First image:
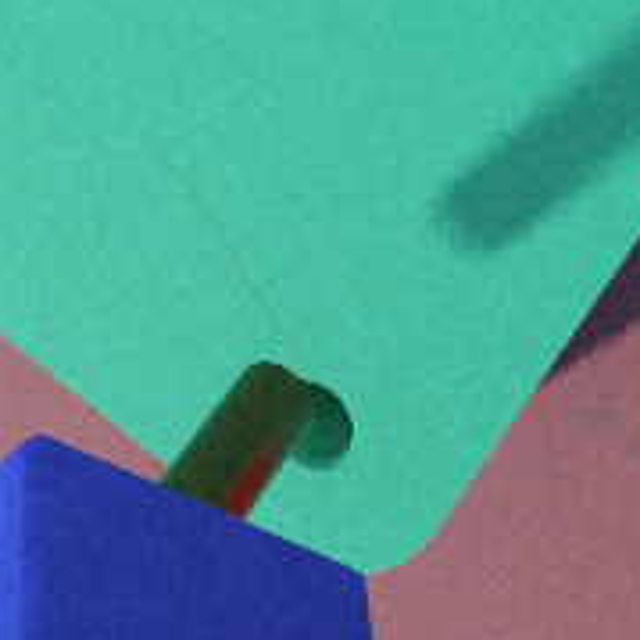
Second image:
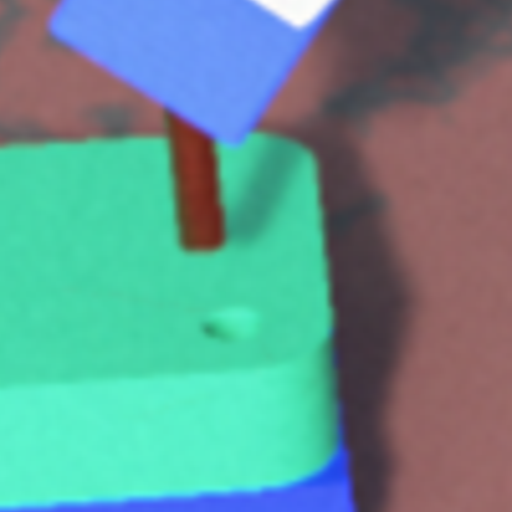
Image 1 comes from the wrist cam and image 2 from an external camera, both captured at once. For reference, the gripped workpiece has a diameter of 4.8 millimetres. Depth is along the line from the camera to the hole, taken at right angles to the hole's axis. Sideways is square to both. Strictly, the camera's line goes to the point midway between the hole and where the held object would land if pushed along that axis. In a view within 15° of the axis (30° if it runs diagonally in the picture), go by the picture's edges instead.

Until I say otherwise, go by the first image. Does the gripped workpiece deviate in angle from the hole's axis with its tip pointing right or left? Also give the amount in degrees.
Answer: 0.3° right
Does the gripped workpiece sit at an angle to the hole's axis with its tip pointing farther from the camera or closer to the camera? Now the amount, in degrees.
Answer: 1.2° closer
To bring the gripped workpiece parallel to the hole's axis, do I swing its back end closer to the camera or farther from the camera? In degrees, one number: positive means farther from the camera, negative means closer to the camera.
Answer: -1.2
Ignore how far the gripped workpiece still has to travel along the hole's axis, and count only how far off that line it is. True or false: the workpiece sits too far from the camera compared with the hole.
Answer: False
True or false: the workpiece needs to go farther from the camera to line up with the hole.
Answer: True
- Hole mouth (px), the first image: [310, 423]
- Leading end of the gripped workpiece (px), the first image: [274, 400]
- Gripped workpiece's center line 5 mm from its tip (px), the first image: [240, 447]
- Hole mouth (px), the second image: [232, 324]
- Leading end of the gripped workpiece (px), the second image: [202, 242]
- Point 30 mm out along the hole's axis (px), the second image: [206, 34]
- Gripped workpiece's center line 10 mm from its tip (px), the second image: [192, 148]
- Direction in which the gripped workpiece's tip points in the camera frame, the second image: [0.01, 0.79, 0.62]
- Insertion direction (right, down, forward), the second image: [0.01, 0.80, 0.60]
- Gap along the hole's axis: 6 mm
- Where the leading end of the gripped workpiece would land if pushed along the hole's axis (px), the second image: [208, 302]
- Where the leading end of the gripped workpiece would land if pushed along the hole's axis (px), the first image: [314, 344]
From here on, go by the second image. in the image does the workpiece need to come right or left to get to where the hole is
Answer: right
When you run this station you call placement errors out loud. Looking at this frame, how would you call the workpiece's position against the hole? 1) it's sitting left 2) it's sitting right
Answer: 1
